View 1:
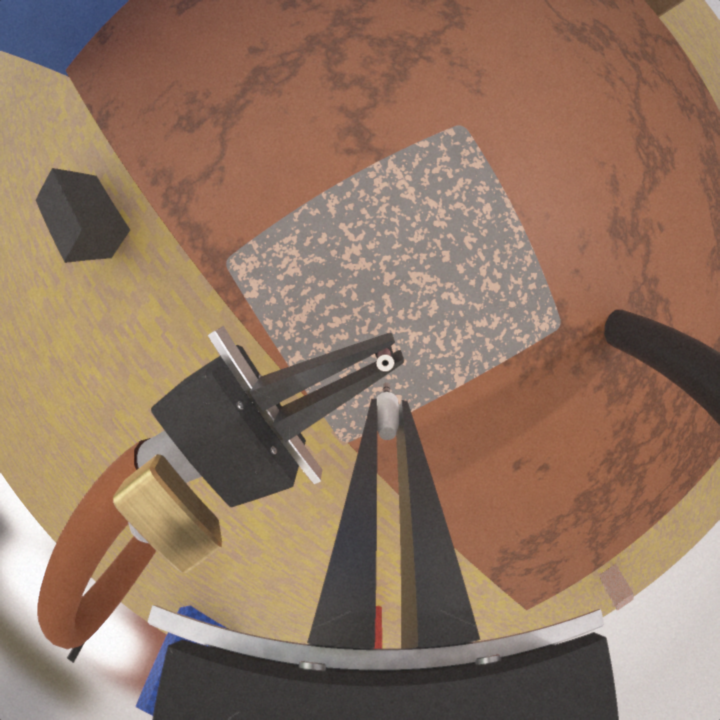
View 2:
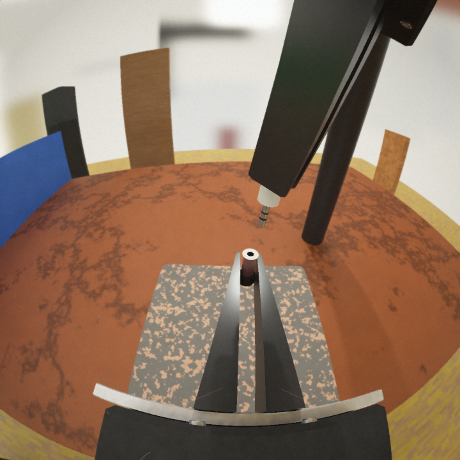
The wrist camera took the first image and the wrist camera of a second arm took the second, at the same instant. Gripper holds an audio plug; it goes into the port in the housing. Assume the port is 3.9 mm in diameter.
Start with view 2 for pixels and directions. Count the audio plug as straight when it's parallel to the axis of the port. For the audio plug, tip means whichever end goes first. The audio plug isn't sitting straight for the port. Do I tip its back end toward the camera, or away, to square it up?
Away
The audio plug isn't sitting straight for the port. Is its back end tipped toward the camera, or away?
Toward
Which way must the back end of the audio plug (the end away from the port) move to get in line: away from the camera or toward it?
Away from the camera
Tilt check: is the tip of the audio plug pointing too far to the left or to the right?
left
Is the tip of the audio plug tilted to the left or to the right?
The tip is tilted to the left.
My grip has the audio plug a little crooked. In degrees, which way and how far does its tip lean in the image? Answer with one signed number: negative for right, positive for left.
5°
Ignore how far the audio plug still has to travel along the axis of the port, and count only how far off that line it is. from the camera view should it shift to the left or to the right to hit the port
to the left
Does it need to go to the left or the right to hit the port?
left
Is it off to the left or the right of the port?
right
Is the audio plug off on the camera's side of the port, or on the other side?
the camera's side
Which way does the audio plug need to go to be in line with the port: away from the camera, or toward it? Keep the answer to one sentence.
It needs to go away from the camera.
